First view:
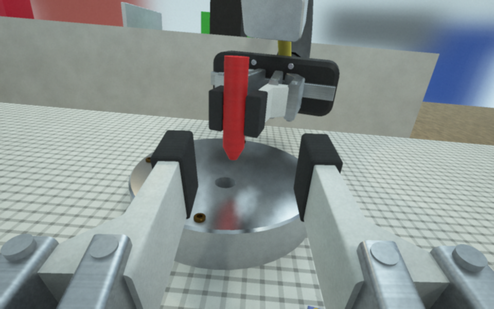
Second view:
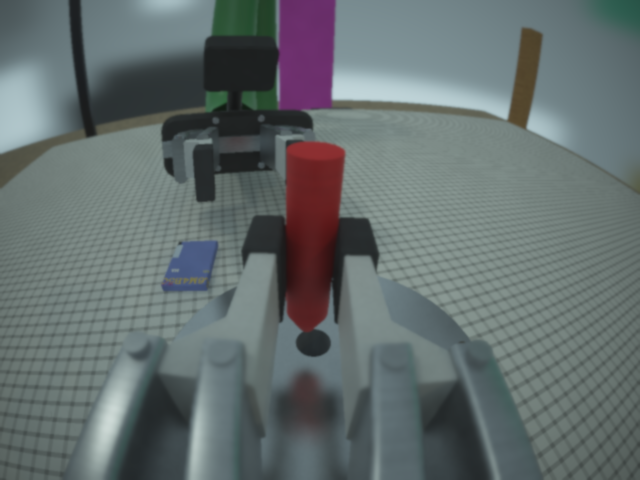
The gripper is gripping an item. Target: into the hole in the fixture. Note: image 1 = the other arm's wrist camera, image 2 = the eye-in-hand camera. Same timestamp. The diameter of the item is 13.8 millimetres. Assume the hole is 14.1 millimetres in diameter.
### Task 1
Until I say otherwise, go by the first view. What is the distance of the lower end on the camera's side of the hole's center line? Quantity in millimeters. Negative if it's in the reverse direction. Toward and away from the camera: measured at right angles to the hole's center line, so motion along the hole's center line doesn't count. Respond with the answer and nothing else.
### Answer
-3.7

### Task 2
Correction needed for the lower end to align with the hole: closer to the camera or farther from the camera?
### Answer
closer
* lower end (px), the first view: (233, 158)
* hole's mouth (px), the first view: (225, 182)
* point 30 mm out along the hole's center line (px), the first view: (227, 140)
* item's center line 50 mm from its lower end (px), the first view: (236, 79)
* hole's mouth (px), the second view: (313, 342)
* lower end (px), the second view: (306, 325)
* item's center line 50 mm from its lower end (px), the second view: (313, 195)
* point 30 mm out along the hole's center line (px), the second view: (315, 287)
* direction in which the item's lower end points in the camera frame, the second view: [-0.05, 0.81, 0.58]
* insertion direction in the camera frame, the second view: [-0.02, 0.82, 0.58]
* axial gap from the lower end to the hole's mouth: 16.2 mm
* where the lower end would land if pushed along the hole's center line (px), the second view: (305, 352)
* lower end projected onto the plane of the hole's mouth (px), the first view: (231, 179)

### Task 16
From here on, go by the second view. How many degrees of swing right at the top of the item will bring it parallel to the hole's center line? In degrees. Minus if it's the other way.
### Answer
-1.4

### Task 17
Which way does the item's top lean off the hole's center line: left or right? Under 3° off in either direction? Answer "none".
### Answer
none

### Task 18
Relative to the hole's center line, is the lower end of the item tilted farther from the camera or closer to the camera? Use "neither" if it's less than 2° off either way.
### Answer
neither
